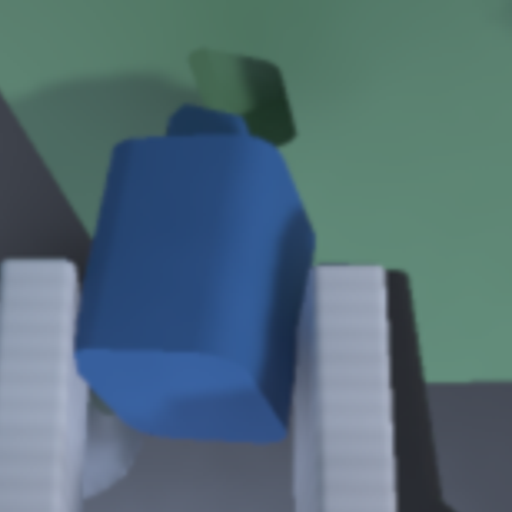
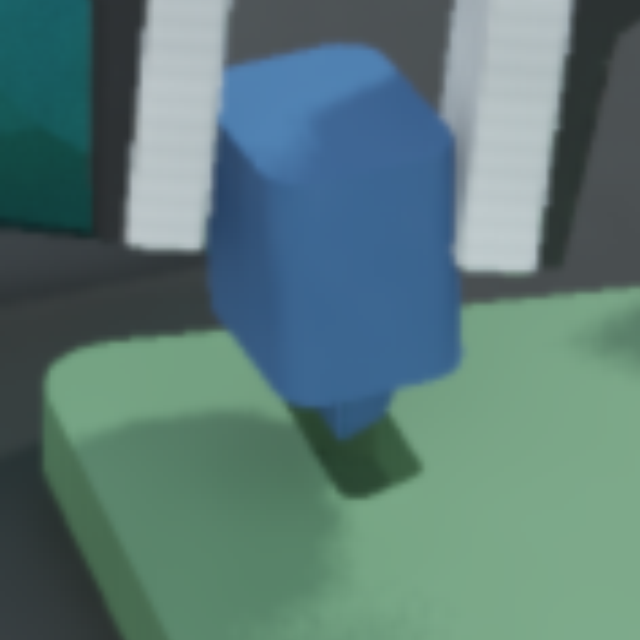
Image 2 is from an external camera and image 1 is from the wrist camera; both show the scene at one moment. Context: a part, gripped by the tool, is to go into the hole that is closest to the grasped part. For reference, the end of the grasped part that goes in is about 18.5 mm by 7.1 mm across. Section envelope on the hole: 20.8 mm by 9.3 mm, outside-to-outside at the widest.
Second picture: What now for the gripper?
Tilt the part's tail end 5.5° right and 2.0° away from the camera, pivoting on its tip. Turn it 4.0° clockwise, as seen from its tail end. Move the part 2 mm right. Then guide it straight in.
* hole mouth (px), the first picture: x=247, y=106
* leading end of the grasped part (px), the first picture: x=227, y=145
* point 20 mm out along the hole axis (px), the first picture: x=237, y=268
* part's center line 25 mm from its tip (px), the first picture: x=189, y=355
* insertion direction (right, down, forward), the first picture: [0.07, -0.94, 0.33]
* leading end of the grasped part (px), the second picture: x=338, y=391
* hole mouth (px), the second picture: x=355, y=438
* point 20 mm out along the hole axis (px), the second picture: x=367, y=253
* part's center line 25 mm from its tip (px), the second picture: x=325, y=159
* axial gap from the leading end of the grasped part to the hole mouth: 5 mm
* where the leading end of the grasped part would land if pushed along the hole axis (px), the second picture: x=335, y=438
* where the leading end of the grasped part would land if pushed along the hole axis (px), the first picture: x=230, y=105
